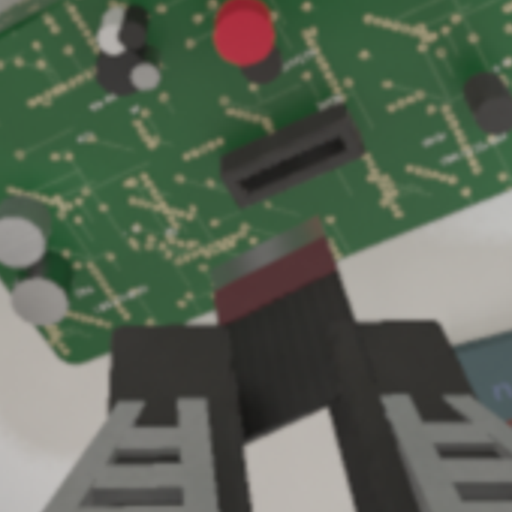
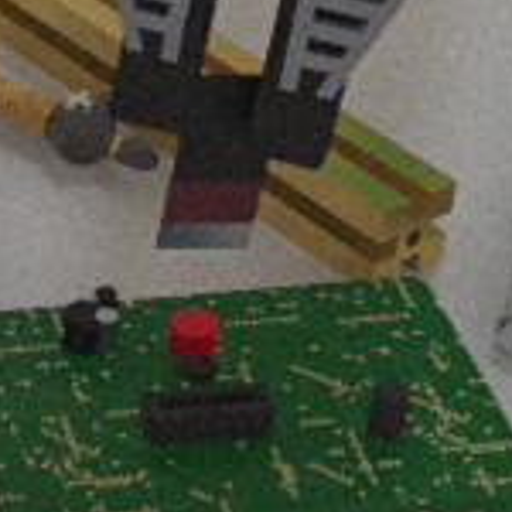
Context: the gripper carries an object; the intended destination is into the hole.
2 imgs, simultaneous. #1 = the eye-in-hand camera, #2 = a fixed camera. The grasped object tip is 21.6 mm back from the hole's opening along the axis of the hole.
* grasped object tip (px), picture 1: (265, 246)
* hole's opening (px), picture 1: (292, 166)
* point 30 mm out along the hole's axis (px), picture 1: (310, 327)
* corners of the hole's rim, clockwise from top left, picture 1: (238, 182), (339, 136), (347, 150), (246, 195)
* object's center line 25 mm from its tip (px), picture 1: (303, 411)
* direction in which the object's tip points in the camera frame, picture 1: [0.02, -0.36, 0.93]
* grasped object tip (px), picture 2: (201, 247)
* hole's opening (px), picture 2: (209, 398)
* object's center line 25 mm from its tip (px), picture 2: (240, 78)
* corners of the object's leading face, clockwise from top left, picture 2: (155, 245), (245, 245), (247, 249), (157, 249)
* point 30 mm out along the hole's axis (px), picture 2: (233, 213)
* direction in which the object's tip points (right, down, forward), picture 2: [-0.08, 0.81, 0.58]
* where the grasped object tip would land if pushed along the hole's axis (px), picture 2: (185, 378)
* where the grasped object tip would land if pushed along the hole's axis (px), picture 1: (259, 142)
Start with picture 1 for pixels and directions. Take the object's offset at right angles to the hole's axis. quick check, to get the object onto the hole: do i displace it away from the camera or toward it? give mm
away from the camera, 3.6 mm
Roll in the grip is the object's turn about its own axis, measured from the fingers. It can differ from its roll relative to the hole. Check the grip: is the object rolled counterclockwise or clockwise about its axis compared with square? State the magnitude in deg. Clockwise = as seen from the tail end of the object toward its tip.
counterclockwise, 29.2°
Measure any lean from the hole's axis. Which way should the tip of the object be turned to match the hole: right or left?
Right
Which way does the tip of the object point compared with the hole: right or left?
Left
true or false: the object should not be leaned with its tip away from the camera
true
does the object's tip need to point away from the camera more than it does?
no
